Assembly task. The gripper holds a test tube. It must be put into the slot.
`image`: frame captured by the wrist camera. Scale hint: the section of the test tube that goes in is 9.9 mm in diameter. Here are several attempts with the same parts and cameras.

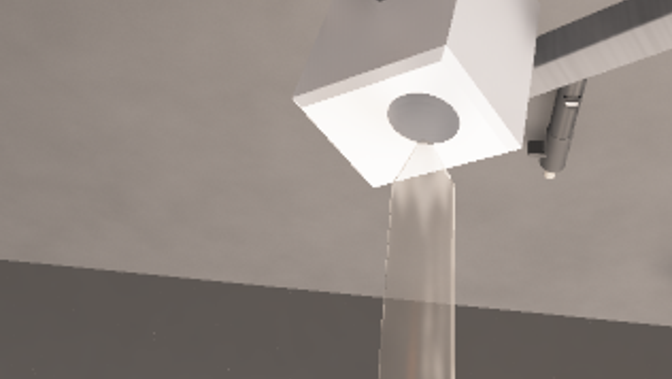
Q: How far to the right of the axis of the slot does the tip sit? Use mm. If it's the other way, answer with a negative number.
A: 1.2

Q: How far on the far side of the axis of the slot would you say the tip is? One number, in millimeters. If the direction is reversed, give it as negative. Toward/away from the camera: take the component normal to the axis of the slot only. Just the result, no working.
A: 5.6
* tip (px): (424, 144)
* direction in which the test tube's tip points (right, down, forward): [0.03, -0.70, 0.71]

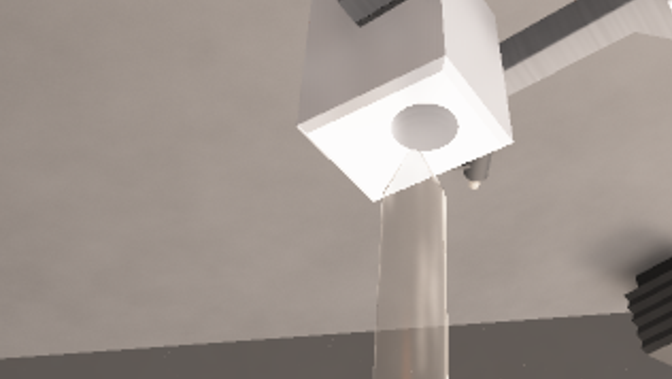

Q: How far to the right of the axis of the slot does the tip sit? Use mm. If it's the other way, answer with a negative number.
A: -1.9

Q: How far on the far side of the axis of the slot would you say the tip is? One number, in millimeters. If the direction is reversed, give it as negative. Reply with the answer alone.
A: -1.2
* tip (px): (414, 154)
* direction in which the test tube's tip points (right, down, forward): [0.00, -0.67, 0.74]

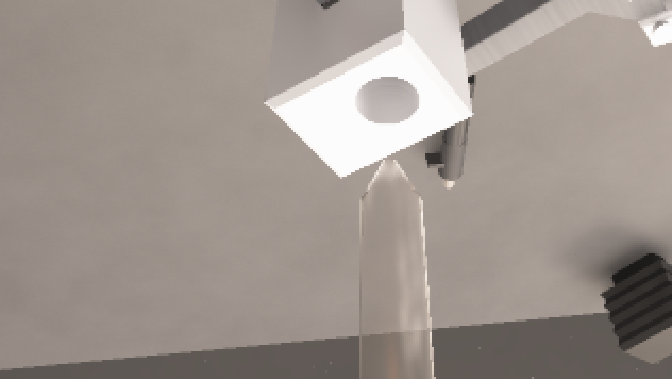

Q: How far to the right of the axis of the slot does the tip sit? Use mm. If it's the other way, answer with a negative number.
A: 0.0

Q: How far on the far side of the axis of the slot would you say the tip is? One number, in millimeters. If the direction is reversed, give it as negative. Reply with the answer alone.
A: 0.0
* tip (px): (389, 163)
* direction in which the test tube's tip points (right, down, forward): [-0.06, -0.64, 0.77]

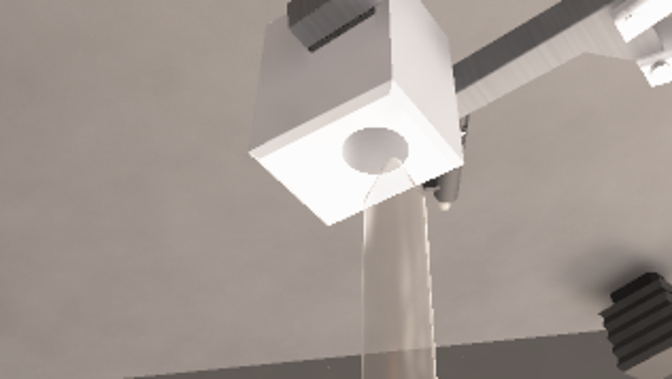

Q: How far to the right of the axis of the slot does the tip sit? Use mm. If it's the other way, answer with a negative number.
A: 3.0

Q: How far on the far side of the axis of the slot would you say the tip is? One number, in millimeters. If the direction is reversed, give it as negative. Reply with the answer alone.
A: -3.3
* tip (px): (393, 162)
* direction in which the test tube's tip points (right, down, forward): [-0.05, -0.64, 0.76]

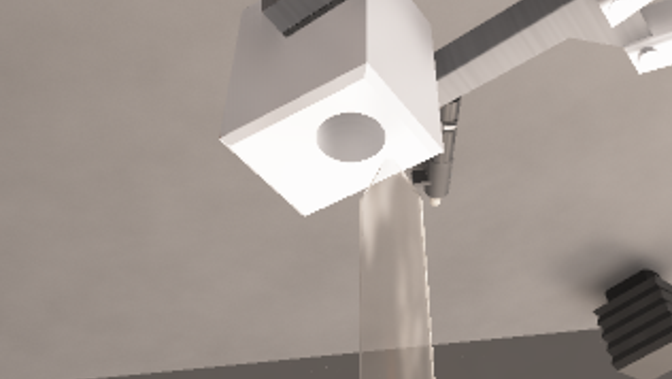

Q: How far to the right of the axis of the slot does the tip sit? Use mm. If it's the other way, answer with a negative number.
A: 6.5

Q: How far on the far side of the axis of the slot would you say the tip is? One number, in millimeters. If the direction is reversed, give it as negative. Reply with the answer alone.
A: 2.1
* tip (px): (389, 163)
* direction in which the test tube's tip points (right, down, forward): [-0.06, -0.64, 0.77]

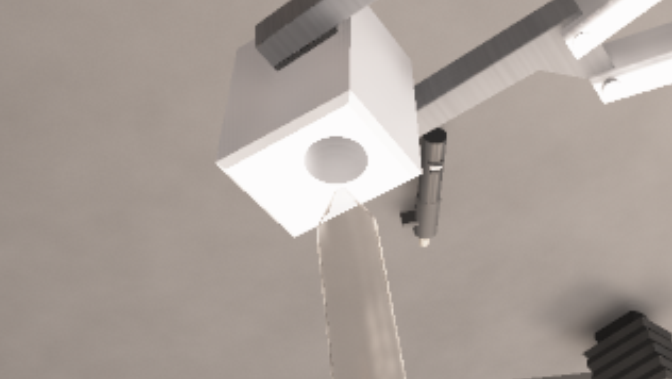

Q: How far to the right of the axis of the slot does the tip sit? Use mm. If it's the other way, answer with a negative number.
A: 1.0

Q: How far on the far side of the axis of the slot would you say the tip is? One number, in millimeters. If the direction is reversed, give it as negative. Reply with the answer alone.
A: -3.4
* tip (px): (341, 192)
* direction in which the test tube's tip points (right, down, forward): [-0.18, -0.55, 0.82]

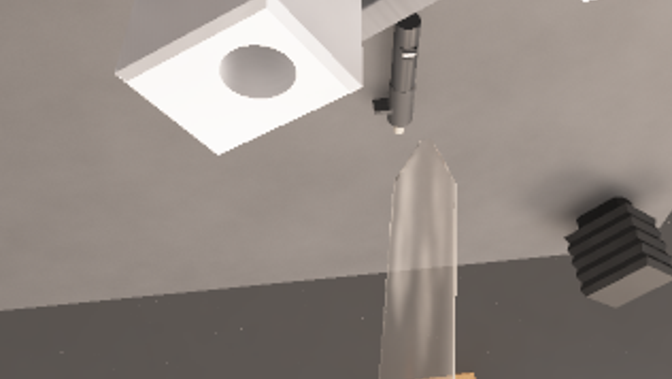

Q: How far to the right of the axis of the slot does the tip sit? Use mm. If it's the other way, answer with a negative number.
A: 26.9

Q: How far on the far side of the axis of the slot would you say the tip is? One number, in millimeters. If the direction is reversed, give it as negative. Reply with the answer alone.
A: 11.4
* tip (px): (426, 143)
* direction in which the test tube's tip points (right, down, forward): [0.03, -0.70, 0.71]

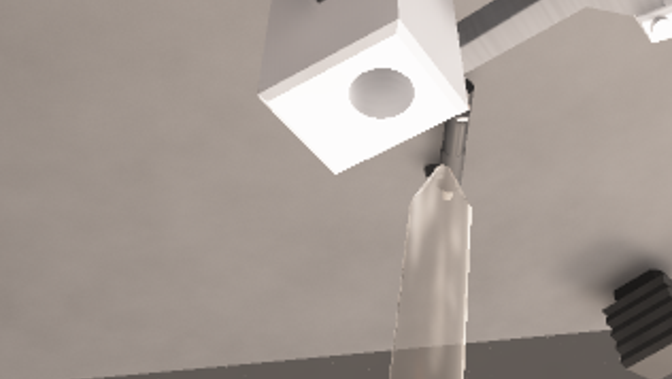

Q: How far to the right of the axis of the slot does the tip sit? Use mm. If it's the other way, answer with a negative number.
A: 9.8

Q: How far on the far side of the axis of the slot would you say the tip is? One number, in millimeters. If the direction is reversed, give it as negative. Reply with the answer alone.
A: 5.2
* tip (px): (443, 170)
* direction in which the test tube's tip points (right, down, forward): [0.07, -0.62, 0.78]
